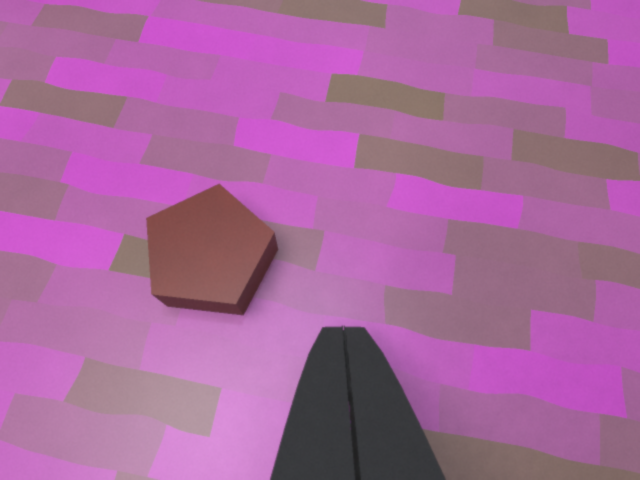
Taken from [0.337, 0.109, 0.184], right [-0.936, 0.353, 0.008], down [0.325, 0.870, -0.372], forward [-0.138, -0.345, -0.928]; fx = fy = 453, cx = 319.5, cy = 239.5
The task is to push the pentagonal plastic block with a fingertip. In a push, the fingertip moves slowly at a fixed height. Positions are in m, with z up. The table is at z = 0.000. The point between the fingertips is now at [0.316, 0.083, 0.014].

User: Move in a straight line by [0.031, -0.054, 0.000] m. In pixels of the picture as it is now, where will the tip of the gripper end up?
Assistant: [223, 231]

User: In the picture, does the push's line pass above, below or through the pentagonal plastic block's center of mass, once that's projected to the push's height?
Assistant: Above it

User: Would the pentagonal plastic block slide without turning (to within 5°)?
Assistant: No
